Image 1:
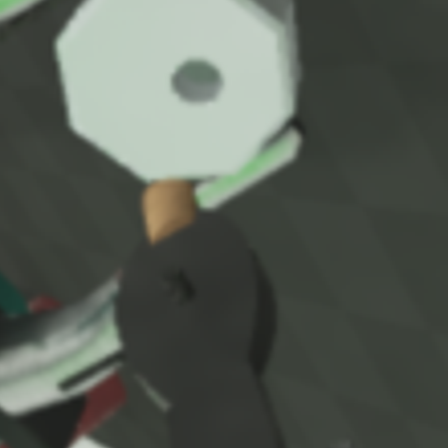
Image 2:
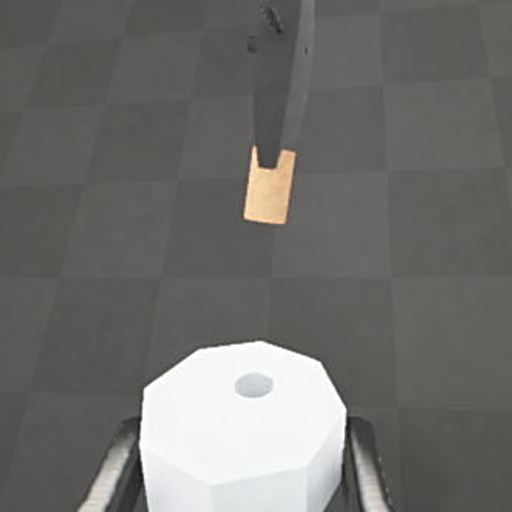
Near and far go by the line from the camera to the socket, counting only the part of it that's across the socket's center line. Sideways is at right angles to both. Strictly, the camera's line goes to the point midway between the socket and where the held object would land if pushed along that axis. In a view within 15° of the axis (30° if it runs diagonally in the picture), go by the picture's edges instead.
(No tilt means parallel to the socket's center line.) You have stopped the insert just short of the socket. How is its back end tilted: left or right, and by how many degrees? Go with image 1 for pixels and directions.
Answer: Right, 13.9°

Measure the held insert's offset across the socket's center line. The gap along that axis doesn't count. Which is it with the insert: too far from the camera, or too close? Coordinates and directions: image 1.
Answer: Too far from the camera, 1.9 mm.

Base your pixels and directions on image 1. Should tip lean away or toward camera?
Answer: toward

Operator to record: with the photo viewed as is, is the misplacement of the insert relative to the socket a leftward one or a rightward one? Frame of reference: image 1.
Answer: Rightward
